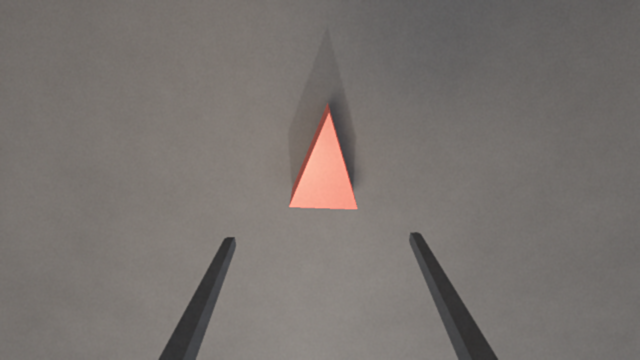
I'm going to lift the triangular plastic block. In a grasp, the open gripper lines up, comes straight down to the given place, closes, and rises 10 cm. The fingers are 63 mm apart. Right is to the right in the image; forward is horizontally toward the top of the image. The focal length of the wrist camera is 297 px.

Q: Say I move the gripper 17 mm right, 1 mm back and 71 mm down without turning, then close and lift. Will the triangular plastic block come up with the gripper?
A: Yes

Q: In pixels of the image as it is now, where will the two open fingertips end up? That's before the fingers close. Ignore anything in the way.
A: (295, 164) and (404, 161)
